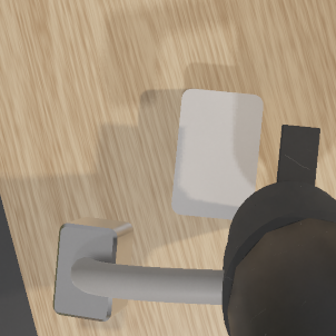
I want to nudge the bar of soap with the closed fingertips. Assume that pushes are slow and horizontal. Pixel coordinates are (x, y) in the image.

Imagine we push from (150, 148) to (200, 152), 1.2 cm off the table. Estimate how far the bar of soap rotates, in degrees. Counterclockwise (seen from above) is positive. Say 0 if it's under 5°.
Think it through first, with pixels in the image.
In the image, it goes mostly right.
The center of mass is at (217, 152).
The push's line passes through the center of mass.
Pushing right, through the center of mass, slides it with almost no turn.
Answer: 0
